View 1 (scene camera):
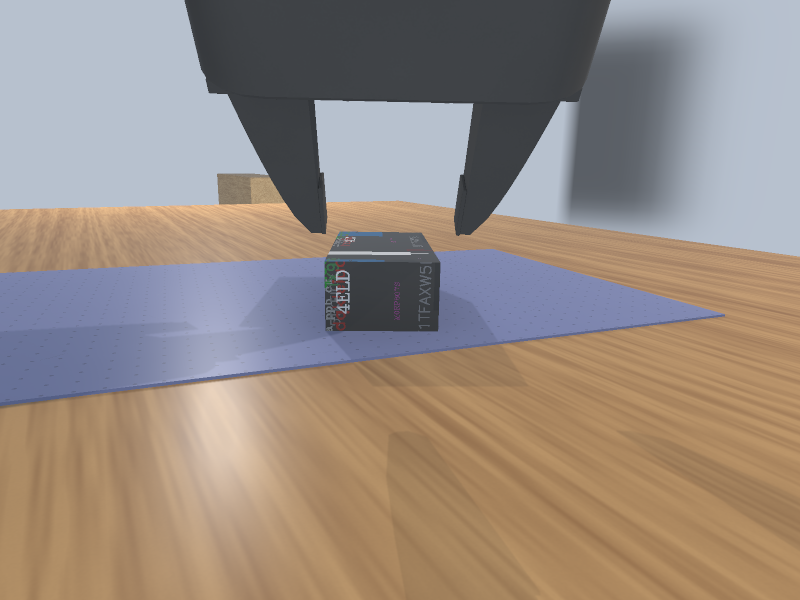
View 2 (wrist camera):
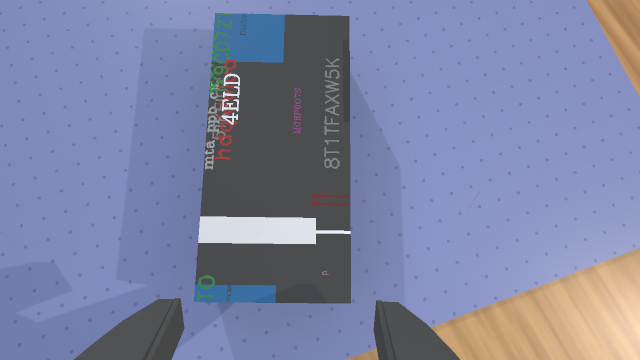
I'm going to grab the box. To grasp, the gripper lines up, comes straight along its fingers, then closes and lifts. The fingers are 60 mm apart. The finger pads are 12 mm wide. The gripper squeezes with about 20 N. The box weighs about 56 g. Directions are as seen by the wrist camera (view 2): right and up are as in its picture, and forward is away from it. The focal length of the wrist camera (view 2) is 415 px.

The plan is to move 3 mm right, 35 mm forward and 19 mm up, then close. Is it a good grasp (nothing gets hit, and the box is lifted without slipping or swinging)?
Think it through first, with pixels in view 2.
Open fingertips: (218, 237) and (369, 239)
Their height above the table: 22 mm
Way in: a finger hits the box at (204, 276).
Answer: No.

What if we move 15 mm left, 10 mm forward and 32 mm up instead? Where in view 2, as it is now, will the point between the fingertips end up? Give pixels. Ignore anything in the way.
(236, 211)

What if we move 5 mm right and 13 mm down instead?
(294, 356)
